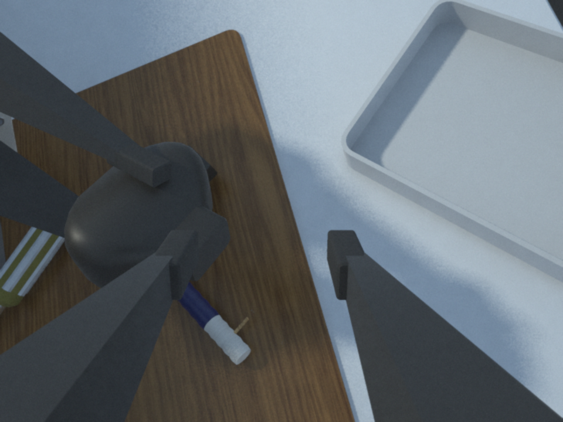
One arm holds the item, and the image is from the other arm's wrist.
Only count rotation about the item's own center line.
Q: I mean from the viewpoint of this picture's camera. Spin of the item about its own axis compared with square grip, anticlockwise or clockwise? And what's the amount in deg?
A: anticlockwise, 21 degrees

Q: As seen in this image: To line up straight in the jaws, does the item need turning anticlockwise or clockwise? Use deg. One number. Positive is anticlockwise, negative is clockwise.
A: -21

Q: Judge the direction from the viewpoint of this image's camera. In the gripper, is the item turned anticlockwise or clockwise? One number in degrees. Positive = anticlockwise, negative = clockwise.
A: 21
